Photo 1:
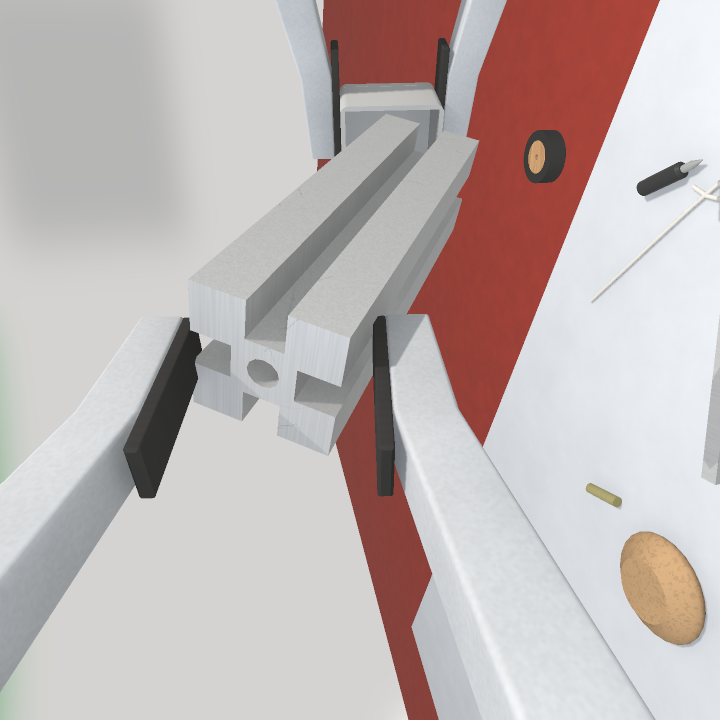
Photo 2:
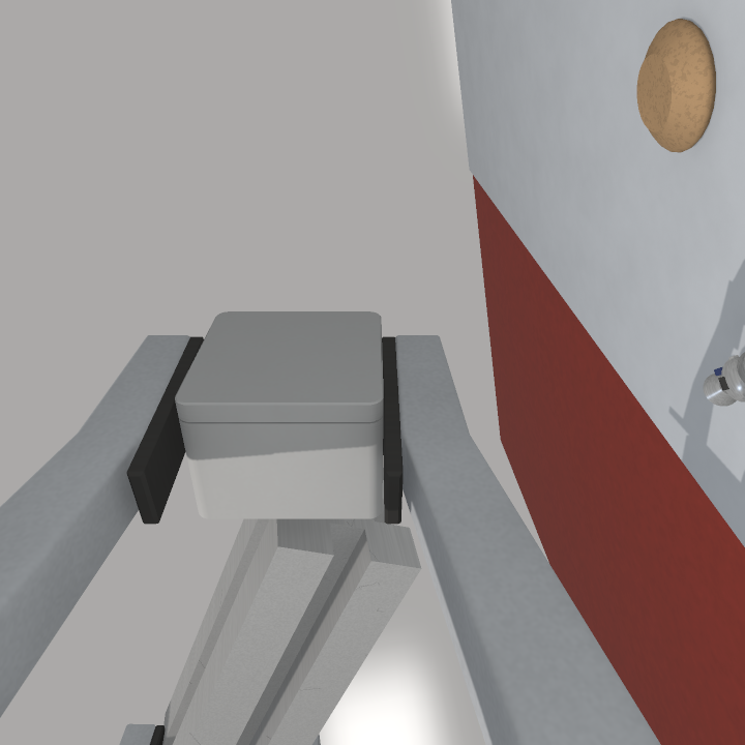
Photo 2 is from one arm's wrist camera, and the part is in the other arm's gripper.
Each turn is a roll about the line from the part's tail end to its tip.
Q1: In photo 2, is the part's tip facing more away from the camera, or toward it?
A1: toward
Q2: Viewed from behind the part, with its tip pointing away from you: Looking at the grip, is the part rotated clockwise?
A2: yes
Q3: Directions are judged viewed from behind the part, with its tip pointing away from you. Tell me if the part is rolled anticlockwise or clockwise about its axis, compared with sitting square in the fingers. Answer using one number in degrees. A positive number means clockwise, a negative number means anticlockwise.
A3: +10.1
